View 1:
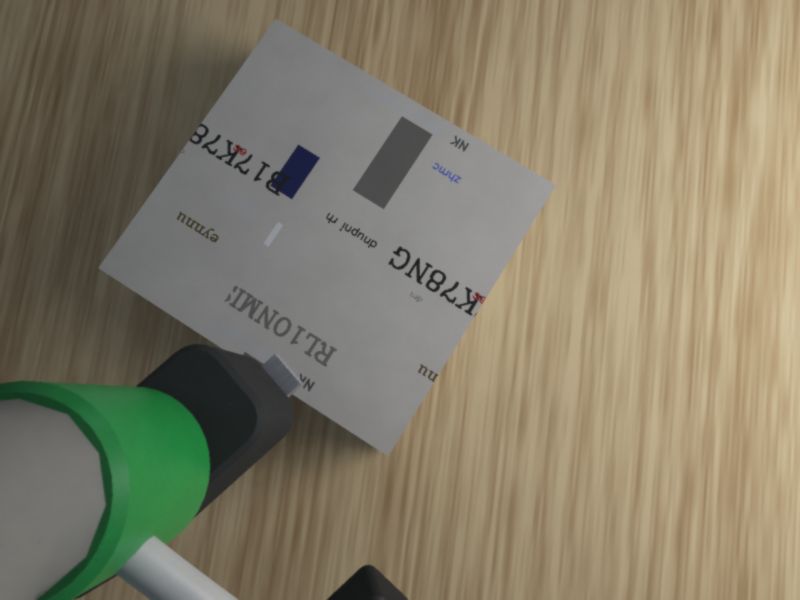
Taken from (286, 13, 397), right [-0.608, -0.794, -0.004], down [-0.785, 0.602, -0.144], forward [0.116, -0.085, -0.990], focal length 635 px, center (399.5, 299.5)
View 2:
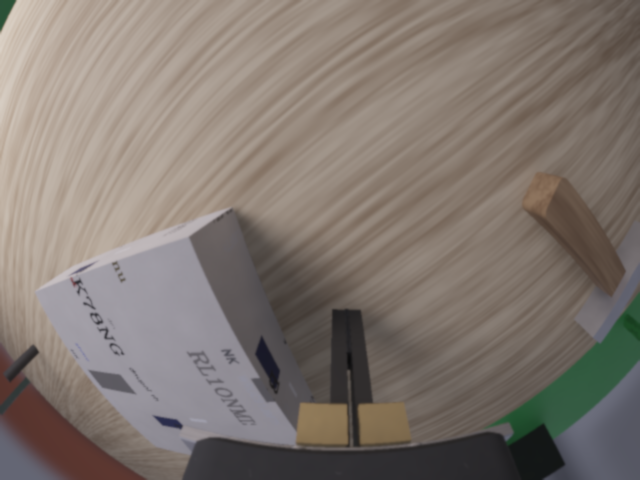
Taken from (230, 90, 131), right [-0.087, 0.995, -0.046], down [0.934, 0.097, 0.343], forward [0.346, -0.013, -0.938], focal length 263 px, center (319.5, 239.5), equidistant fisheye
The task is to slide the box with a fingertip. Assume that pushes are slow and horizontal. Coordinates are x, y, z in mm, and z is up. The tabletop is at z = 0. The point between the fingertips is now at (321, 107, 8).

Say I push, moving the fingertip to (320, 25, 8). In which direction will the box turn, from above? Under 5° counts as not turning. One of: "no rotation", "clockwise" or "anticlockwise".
anticlockwise

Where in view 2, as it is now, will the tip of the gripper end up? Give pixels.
(209, 297)

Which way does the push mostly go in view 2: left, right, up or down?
left

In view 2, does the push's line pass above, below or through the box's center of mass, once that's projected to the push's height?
Above it

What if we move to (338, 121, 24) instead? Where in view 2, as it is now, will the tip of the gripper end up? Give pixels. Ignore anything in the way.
(366, 358)
